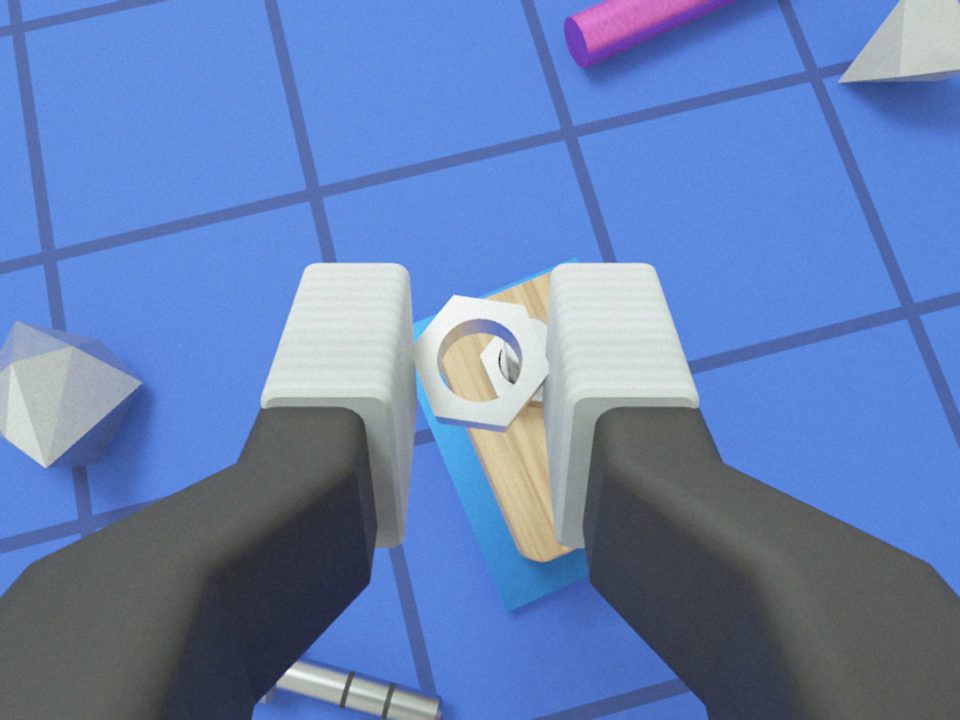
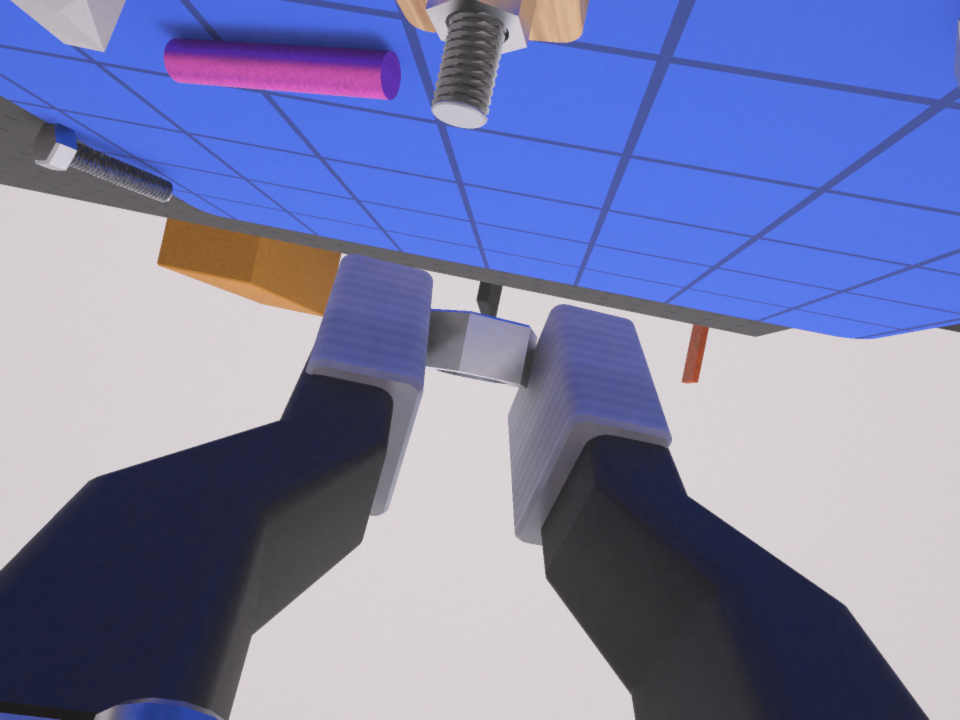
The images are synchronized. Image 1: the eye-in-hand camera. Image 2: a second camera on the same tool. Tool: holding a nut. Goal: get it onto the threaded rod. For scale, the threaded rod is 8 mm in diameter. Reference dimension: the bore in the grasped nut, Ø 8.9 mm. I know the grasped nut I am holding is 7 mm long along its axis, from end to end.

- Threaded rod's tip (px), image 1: [529, 341]
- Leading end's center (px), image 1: [480, 371]
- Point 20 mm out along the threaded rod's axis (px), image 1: [539, 300]
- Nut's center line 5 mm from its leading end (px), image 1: [480, 363]
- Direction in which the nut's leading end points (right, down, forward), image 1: [0.01, 0.20, 0.98]
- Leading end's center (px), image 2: [482, 321]
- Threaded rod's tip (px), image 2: [458, 116]
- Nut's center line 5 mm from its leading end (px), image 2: [474, 362]
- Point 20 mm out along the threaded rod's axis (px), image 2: [427, 259]
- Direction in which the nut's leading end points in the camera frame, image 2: [0.19, -0.98, 0.06]
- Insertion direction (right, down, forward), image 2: [0.21, -0.98, 0.03]
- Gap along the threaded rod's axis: 0.0276 m
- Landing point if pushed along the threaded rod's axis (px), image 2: [529, 100]
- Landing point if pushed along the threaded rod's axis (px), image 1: [480, 413]

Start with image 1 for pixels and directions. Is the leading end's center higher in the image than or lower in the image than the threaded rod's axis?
Lower

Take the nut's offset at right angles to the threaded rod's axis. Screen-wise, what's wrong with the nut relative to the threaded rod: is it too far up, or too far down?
It's too far down on the screen.

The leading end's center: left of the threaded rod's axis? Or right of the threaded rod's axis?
Left

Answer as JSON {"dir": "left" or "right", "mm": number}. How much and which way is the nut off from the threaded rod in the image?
{"dir": "left", "mm": 7.3}

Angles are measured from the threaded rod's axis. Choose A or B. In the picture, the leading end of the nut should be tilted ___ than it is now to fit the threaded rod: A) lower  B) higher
A

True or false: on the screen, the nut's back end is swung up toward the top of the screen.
False

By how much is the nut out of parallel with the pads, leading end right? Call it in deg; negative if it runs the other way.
1

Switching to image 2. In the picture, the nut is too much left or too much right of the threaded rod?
Too much right

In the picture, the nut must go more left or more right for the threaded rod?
More left
